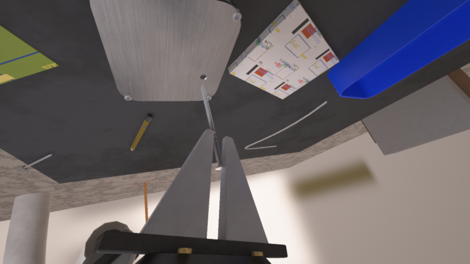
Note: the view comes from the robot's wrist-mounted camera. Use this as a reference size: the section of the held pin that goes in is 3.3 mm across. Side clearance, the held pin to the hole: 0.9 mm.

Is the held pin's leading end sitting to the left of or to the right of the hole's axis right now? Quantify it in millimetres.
2.3 mm left
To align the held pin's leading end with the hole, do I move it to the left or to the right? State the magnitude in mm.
2.3 mm right
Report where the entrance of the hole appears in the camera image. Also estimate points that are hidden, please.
(203, 77)
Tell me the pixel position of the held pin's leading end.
(202, 84)
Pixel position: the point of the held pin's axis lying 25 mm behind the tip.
(208, 111)
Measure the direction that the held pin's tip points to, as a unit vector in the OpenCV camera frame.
[-0.24, -0.88, 0.40]
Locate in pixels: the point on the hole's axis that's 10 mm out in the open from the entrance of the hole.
(205, 87)
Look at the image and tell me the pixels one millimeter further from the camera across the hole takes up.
0.9
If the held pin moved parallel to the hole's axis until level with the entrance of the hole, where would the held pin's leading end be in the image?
(200, 75)
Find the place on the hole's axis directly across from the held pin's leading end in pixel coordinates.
(205, 85)
